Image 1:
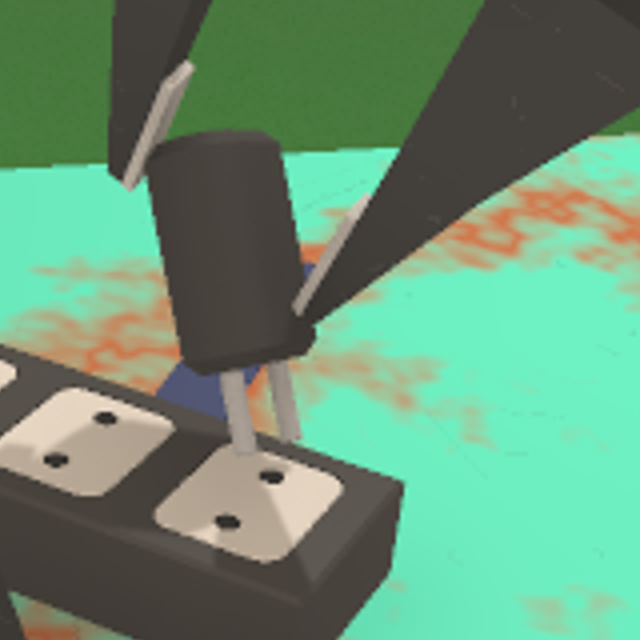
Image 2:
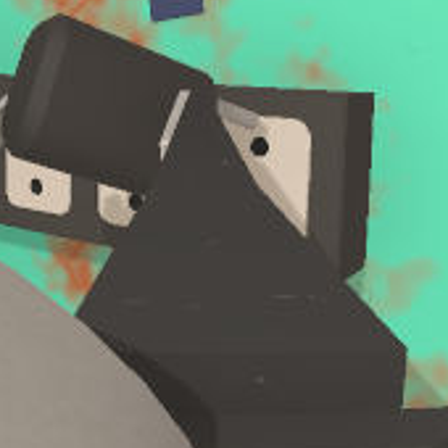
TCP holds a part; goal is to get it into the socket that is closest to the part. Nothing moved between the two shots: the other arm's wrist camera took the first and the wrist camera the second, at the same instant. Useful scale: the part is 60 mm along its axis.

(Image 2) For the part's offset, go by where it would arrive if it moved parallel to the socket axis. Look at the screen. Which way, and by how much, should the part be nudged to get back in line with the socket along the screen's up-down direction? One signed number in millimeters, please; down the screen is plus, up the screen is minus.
+6.8 mm
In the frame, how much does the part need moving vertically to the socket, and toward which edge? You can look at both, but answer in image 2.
6.8 mm, toward the bottom edge
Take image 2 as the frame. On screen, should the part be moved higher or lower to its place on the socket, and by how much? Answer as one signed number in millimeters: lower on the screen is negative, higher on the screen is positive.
-6.8 mm
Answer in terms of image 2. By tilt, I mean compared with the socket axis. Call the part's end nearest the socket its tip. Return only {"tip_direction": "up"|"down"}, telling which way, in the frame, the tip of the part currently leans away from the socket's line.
{"tip_direction": "down"}
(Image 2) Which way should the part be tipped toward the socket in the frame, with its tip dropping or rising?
rising
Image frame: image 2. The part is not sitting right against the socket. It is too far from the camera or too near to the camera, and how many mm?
Too near to the camera, by 2.2 mm.
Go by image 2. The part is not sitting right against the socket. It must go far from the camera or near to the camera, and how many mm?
Far from the camera, by 2.2 mm.
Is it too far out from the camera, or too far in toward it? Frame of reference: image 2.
Too far in toward the camera, 2.2 mm.
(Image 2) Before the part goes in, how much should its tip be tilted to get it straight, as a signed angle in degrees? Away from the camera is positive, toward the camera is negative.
+22.0°
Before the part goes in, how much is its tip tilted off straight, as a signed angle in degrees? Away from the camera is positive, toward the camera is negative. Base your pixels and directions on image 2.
-22.0°
